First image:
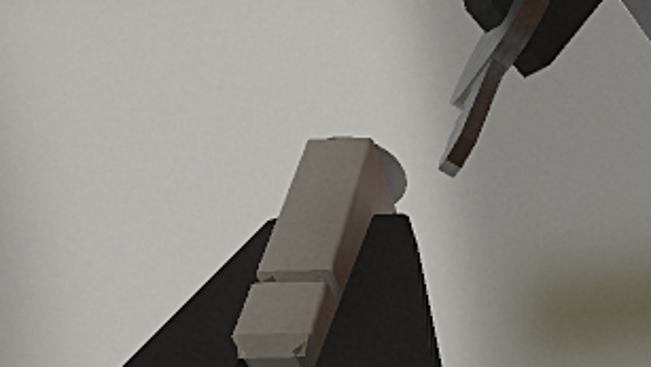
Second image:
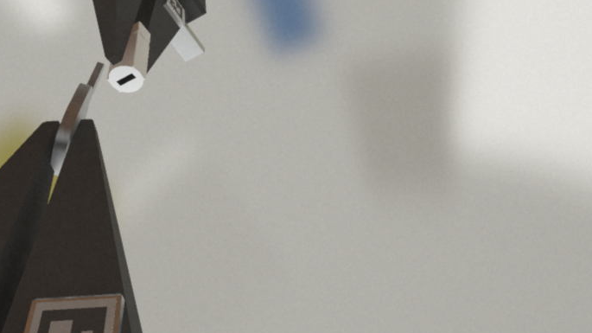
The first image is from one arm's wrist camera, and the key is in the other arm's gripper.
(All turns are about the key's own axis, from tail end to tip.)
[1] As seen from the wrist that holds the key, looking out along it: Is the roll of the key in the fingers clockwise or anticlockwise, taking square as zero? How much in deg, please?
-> 24° clockwise

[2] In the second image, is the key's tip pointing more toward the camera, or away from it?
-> away

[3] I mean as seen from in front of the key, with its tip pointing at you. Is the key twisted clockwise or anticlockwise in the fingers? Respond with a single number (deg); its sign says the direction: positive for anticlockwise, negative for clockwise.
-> +24

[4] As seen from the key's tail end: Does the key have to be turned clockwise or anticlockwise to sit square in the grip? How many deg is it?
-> 24° anticlockwise
